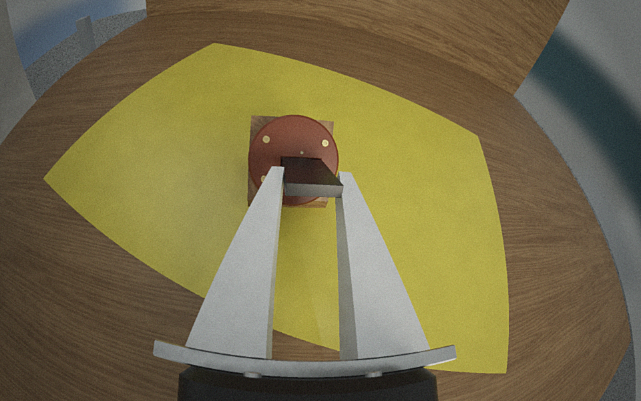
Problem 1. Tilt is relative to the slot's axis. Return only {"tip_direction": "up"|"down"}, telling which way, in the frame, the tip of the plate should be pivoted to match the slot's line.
{"tip_direction": "down"}
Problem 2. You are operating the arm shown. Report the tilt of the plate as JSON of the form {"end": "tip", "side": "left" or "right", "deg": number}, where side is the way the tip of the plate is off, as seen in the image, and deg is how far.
{"end": "tip", "side": "right", "deg": 3}
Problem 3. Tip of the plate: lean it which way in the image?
Left
